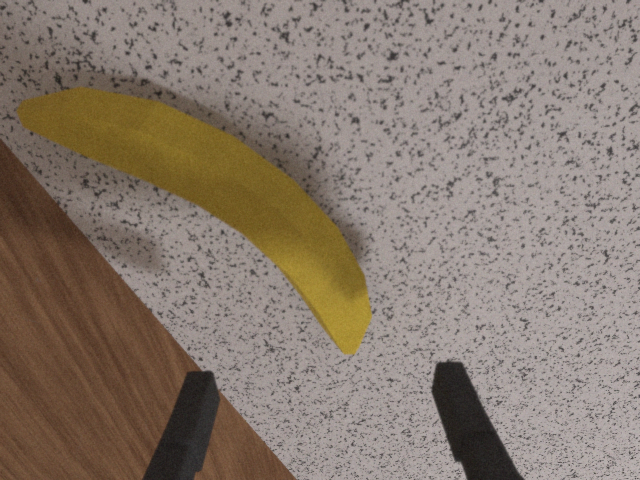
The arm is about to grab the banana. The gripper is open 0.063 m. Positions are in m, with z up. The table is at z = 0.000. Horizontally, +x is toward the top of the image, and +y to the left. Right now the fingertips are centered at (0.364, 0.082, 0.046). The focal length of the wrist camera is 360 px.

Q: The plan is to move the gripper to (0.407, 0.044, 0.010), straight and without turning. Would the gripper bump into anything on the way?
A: Yes.

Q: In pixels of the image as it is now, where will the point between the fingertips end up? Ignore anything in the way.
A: (438, 198)

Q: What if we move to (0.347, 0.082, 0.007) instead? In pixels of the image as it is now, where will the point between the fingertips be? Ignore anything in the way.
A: (322, 333)

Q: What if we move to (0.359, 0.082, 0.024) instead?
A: (323, 339)

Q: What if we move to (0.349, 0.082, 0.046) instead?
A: (324, 415)

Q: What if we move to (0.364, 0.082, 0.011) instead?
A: (322, 304)

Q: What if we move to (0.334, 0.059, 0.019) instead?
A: (379, 378)

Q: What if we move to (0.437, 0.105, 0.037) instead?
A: (219, 117)
